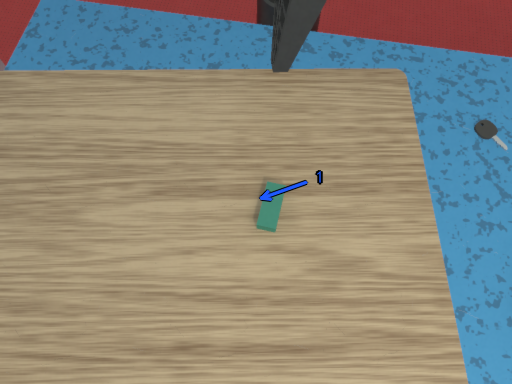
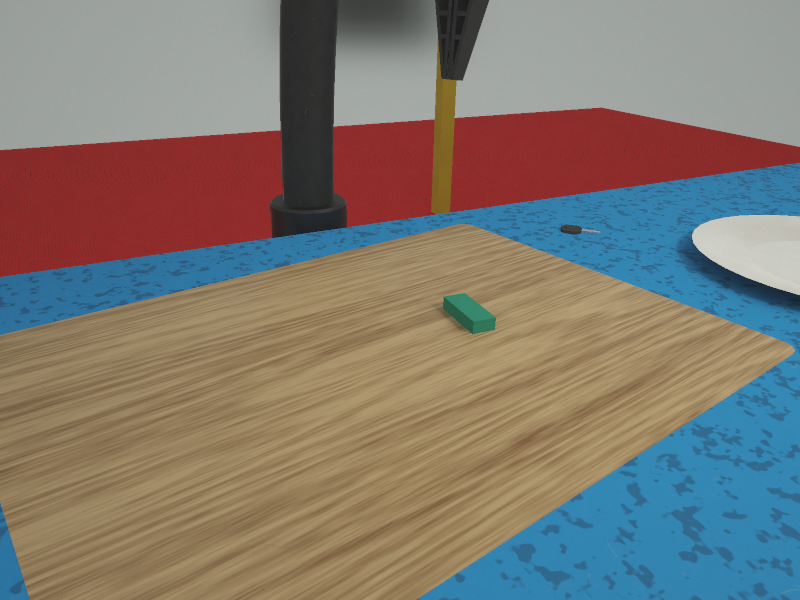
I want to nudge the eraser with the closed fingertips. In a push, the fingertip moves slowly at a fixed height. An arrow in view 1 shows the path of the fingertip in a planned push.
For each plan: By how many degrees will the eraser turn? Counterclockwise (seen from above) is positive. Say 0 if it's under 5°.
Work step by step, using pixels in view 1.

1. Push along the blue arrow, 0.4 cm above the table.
Center of mass: (271, 206)
Path: (305, 182) to (261, 198)
Looking along the push, its line passes 1.3 cm right of the center of mass.
Pushing on the right turns it counterclockwise.
Answer: 51
